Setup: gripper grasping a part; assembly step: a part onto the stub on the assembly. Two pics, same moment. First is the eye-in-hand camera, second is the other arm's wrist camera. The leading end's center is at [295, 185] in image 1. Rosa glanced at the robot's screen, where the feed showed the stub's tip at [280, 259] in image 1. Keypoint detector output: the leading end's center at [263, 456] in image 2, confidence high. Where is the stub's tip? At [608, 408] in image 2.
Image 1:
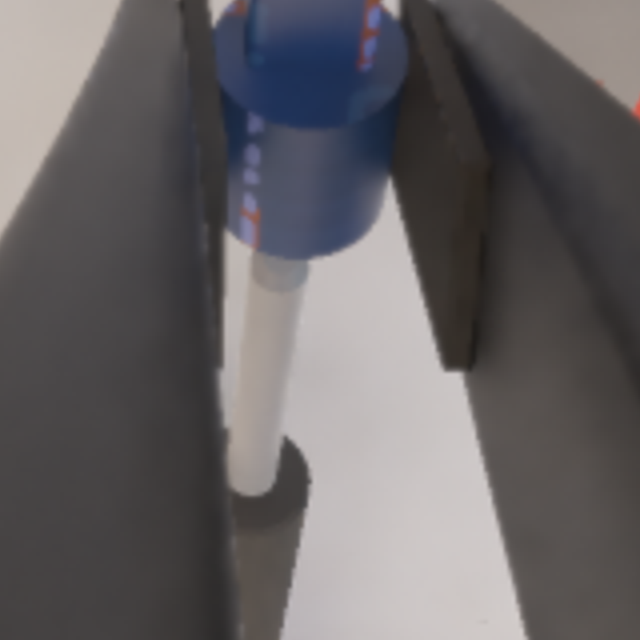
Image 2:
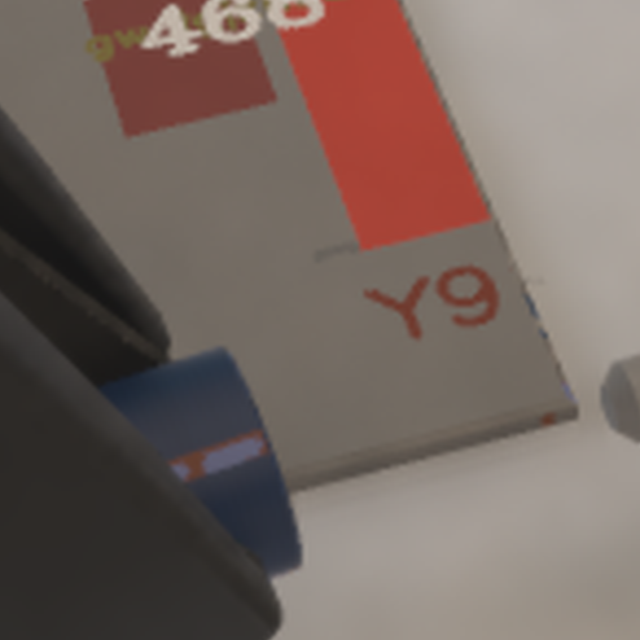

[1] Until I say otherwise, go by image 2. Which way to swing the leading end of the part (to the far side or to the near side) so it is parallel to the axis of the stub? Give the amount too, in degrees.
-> 1° to the far side
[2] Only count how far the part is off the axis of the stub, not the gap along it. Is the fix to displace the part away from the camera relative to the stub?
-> Yes
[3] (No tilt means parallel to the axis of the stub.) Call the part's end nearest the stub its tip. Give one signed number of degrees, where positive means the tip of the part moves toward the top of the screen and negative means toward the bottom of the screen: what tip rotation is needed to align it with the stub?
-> -2
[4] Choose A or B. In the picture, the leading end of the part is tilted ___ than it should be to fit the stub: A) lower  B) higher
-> B
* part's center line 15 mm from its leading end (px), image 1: [306, 70]
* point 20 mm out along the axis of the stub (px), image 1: [297, 136]
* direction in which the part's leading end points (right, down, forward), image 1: [0.02, 0.61, 0.79]
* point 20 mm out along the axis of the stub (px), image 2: [309, 503]
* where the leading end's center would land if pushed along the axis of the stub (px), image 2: [610, 347]
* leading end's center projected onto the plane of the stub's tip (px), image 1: [276, 320]
